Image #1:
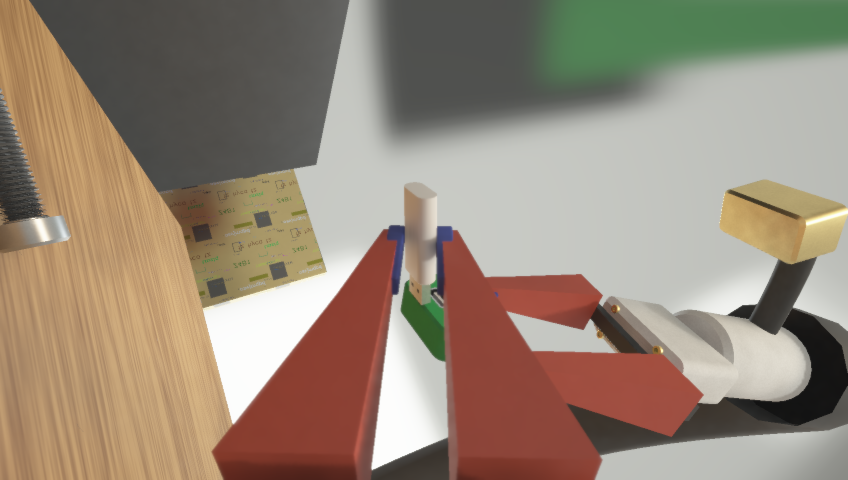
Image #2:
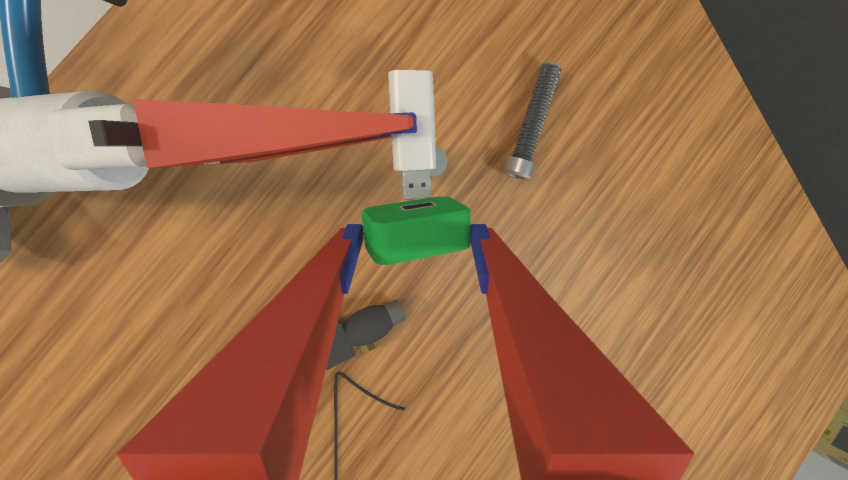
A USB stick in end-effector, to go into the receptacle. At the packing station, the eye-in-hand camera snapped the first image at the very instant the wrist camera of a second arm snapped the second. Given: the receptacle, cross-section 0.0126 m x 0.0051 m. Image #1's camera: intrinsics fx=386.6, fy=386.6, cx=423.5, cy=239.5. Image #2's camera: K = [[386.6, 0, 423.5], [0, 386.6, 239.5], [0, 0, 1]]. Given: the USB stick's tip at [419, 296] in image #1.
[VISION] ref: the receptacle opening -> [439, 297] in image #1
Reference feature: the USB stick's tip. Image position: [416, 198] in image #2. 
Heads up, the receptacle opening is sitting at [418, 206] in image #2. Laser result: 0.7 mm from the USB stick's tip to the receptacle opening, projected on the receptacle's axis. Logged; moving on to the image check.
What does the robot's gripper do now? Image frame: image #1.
Tilt the USB stick's rear end 8 deg right and 2 deg to the far side, pivoting on its tip. Twist it 3 deg counterclockwise, as seen from its rear end. Shift the USB stick 0.85 cm right and 0.34 cm to the far side. Then slide it straight in.
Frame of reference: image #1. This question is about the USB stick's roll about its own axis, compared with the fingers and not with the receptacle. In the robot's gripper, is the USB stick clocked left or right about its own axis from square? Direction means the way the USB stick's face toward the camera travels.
right
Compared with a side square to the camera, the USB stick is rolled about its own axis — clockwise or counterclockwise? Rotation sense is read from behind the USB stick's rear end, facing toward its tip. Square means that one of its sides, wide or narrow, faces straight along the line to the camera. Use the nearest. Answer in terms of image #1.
counterclockwise
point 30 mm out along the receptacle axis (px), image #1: [451, 239]
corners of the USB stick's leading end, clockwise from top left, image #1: [409, 290], [418, 288], [430, 302], [421, 305]
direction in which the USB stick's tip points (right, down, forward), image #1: [-0.01, 0.87, 0.49]
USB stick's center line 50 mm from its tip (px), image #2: [410, 73]
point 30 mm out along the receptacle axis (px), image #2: [413, 129]
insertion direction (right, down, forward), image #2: [0.05, 0.93, 0.37]
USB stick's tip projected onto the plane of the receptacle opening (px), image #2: [416, 199]
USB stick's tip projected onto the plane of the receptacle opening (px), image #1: [419, 297]
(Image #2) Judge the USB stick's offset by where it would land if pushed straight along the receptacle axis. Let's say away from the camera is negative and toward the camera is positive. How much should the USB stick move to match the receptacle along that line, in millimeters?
+9.2 mm
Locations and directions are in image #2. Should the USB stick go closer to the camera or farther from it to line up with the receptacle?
Closer
